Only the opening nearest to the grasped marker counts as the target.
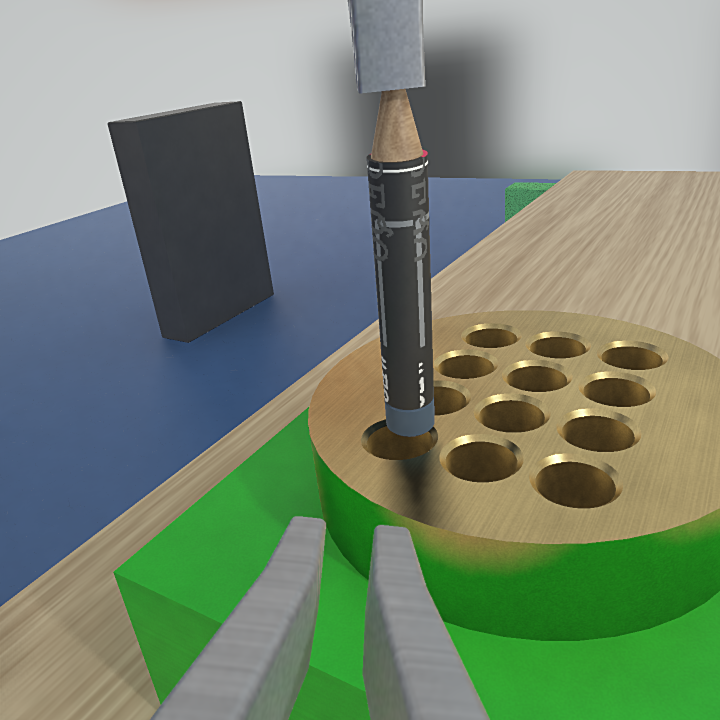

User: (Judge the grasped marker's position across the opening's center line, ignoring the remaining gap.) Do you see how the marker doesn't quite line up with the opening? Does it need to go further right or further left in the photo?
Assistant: It needs to go further left.
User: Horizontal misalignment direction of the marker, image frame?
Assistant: right
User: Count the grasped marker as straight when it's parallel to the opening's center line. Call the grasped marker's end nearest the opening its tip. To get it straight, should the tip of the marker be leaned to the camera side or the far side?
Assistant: Lean it 5° to the camera side.
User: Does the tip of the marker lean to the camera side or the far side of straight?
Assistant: It leans to the far side, by 5°.
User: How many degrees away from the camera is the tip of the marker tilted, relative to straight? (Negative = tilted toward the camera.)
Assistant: 5°
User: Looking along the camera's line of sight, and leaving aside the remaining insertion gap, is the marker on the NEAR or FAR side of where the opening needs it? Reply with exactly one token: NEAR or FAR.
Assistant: FAR
